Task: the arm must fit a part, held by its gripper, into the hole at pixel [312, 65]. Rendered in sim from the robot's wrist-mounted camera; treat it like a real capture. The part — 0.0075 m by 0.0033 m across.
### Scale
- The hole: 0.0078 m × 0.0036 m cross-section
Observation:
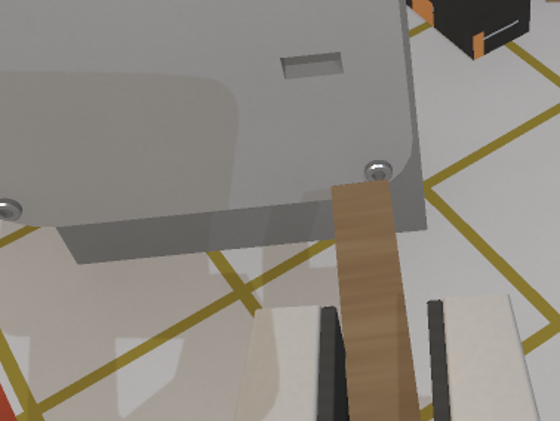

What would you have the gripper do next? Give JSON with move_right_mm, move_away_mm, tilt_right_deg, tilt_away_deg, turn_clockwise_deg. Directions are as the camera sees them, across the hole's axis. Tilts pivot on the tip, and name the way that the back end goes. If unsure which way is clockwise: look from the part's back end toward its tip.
{"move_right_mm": -6.0, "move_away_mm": -10.6, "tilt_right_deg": -3, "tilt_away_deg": -1, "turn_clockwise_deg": -1}
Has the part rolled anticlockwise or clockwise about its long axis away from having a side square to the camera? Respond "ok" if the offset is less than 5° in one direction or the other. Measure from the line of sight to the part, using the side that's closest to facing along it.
ok
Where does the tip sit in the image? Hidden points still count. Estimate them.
(360, 189)
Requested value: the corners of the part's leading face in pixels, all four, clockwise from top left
(330, 184), (388, 177), (390, 194), (333, 201)
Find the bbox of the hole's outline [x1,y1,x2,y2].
[279, 51, 343, 79]
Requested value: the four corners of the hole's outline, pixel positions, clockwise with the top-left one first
(279, 58), (340, 51), (343, 73), (285, 79)
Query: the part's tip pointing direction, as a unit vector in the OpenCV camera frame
[-0.11, -0.78, 0.62]
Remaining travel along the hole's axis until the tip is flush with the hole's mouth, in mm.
12 mm
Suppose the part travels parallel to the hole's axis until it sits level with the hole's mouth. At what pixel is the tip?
(357, 125)
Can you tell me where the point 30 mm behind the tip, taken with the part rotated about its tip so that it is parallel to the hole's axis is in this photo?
(369, 390)
